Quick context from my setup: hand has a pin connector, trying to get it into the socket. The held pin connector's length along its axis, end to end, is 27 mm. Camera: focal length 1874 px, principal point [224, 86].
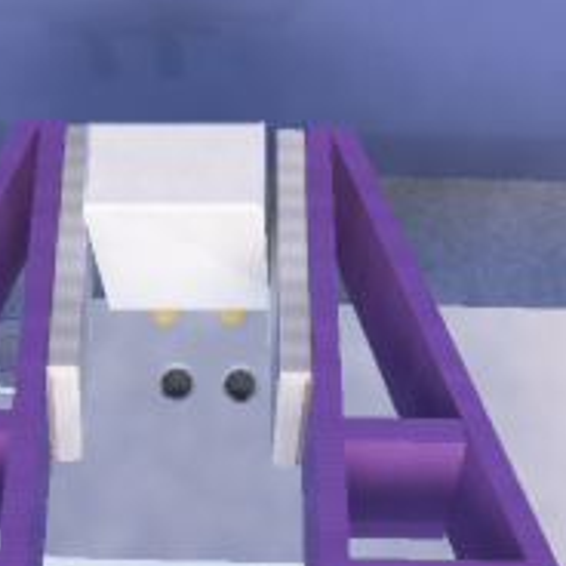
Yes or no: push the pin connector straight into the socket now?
No. Swing the pin connector's rear end 4 degrees right and 6 degrees down in the image, pivoting on its tip. Move the pin connector 1.1 mm right and 3.0 mm down in the image. Then guide it straight in.

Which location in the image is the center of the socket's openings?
[208, 383]

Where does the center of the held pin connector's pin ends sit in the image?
[197, 311]

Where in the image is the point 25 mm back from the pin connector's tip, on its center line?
[175, 174]

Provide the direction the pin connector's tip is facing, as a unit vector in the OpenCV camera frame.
[0.04, 0.45, 0.89]

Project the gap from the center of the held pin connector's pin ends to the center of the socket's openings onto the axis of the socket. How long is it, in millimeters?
Hard to tell when looking along the axis: probably 3 to 19 mm. A side view would settle it.

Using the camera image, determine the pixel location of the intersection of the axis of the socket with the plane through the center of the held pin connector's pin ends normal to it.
[212, 350]

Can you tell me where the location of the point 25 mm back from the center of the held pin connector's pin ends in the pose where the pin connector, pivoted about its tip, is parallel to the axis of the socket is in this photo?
[203, 213]
